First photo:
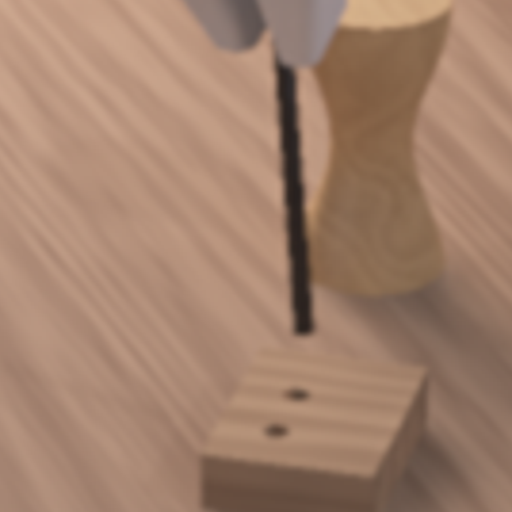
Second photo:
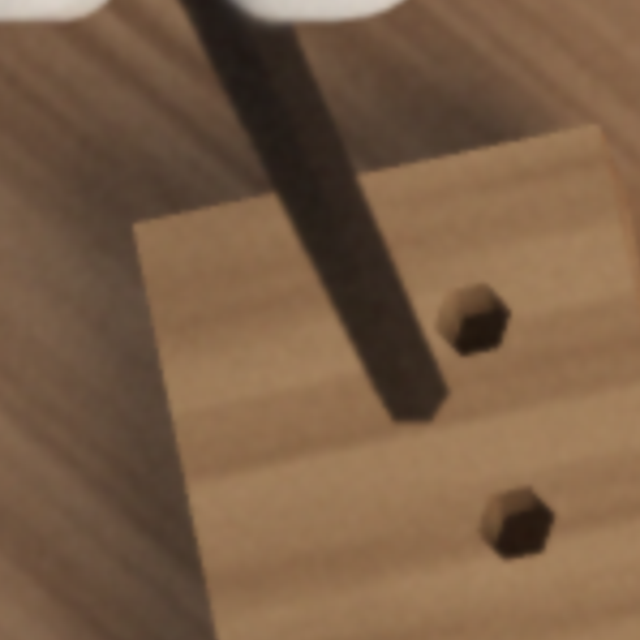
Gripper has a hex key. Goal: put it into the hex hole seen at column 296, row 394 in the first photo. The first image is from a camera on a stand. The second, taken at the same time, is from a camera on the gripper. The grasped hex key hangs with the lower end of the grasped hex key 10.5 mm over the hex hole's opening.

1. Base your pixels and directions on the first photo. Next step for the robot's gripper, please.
Swing the hex key's upper end 4° right, pivoting on its bottom. Twist it 12° counterclockwise, as seen from its upper end. Move the hex key 0.09 cm left and 0.35 cm to the far side. Then push it straight in.

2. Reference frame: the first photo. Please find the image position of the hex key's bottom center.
(304, 332)

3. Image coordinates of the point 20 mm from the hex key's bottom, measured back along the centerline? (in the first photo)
(293, 186)

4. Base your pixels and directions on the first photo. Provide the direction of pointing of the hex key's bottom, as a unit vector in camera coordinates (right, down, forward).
[0.05, 0.91, 0.42]

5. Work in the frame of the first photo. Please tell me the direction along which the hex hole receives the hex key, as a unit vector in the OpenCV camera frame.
[-0.02, 0.92, 0.40]

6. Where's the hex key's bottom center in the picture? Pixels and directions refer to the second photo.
(412, 393)

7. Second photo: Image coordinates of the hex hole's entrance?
(516, 523)

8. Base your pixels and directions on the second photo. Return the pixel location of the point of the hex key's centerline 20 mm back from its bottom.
(320, 194)

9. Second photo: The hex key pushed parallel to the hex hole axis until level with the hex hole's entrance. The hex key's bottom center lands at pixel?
(463, 462)

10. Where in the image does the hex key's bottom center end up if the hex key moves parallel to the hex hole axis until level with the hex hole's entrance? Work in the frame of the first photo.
(303, 408)
